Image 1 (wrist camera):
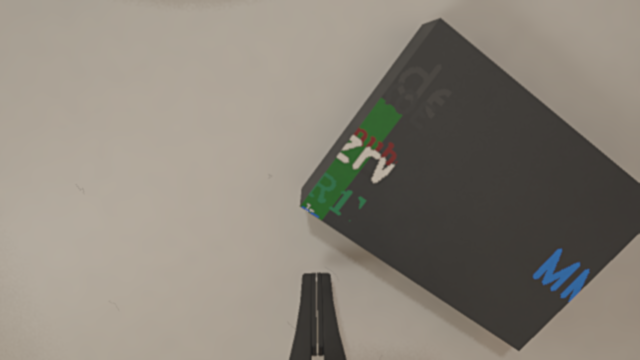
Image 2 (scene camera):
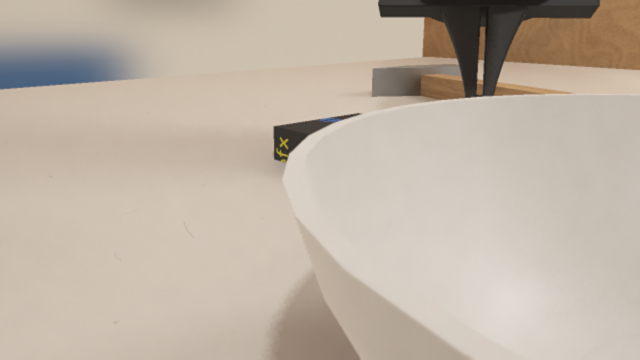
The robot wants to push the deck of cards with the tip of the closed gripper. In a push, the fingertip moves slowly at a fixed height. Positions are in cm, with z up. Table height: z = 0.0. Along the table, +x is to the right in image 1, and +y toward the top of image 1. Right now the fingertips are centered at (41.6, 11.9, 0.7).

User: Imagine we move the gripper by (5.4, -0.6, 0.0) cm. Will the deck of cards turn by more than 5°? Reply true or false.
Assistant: true
